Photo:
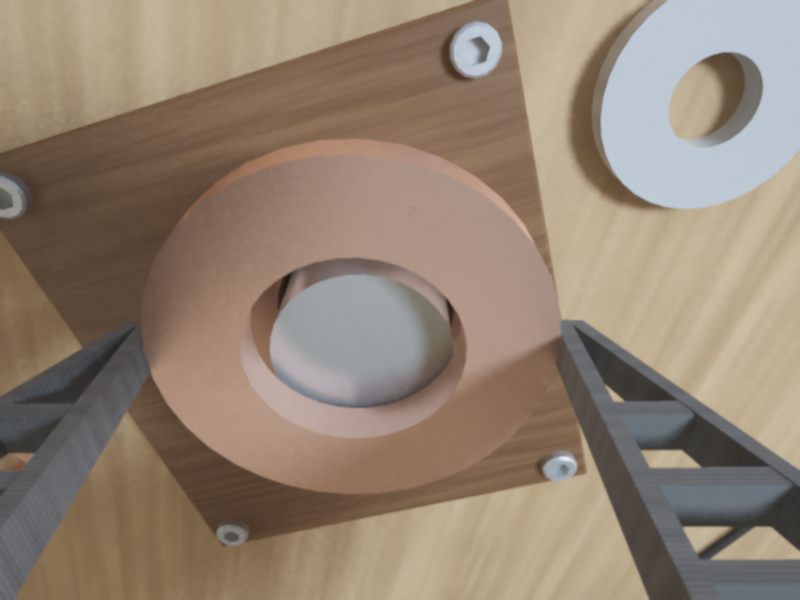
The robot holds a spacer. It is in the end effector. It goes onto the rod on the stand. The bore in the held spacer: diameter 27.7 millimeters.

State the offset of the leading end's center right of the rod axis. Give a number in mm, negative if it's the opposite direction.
-1.1

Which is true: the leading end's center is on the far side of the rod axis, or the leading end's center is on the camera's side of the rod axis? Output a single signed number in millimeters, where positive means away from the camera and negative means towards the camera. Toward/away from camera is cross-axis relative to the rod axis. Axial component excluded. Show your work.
Leading end at [356, 330], rod at [362, 355]
Gap along the axis ≈ 1.2 mm
Pushed straight on, it lands at [357, 325]
Its miss has a component of 29.8 px towards the camera
Scale that way ≈ 6.06 px/mm
Offset = 29.8 / 6.06 = 4.9 mm
Final answer: -4.9

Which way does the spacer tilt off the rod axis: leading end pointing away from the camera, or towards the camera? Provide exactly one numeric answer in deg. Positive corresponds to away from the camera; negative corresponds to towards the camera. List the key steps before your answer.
If it were straight, the spacer would be seen about 33° from end-on
It's seen about 35° from end-on
Its tail end leans 35 - 33 = 2° away from the camera, so its leading end points towards the camera
Final answer: -2

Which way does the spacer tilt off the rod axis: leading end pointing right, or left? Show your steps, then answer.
Leading end at [356, 330]
10 mm back along its center line: [353, 379]
If it were straight, that would be at [351, 377]
The difference has a component of 2.4 px right
At about 8.58 px/mm, that's 2.4 / 8.58 = 0.3 mm
Its tail end leans asin(0.3 / 10) = 2° that way, so its leading end points left
Final answer: Left

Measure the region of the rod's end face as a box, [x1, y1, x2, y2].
[270, 275, 452, 424]

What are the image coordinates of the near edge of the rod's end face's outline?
[370, 275]

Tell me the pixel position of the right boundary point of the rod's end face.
[452, 364]

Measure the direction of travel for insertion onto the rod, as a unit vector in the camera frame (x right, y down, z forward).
[-0.01, -0.50, 0.87]

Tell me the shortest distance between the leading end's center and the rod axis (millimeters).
5.0
